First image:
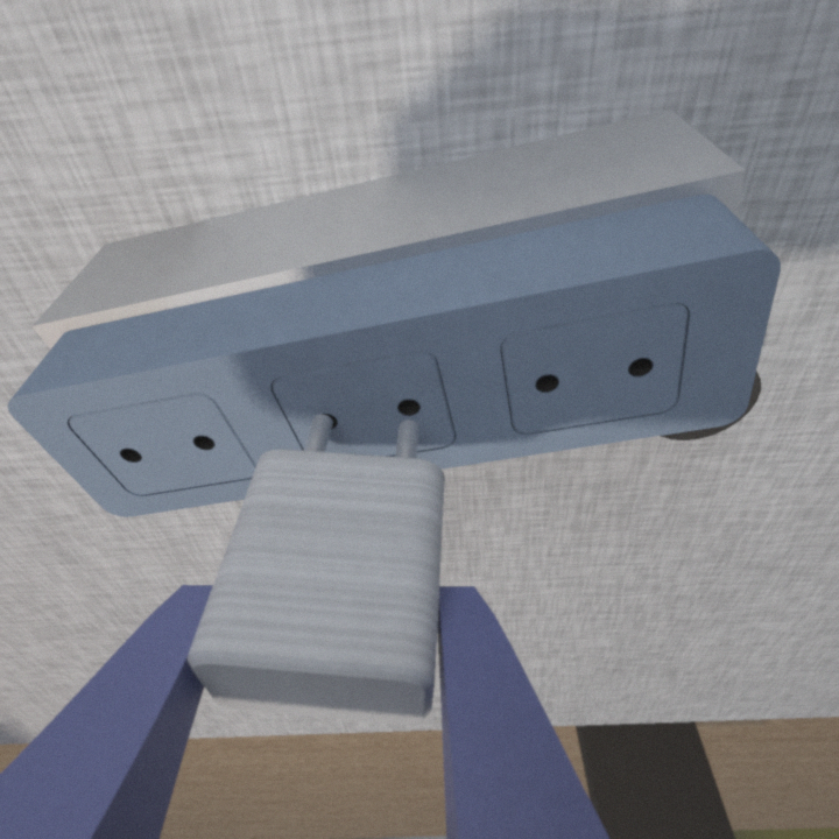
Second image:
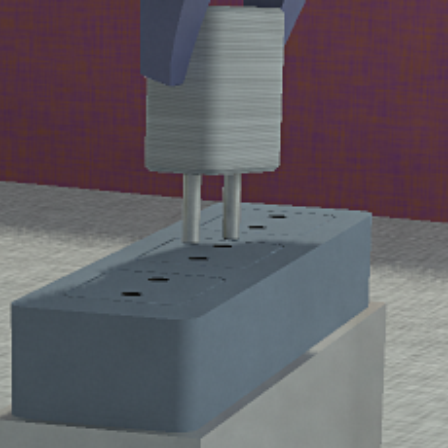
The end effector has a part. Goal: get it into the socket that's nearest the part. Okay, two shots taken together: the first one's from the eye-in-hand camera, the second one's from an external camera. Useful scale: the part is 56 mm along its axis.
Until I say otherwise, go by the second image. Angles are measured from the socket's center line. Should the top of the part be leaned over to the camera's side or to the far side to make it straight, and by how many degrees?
To the camera's side, 5 degrees.
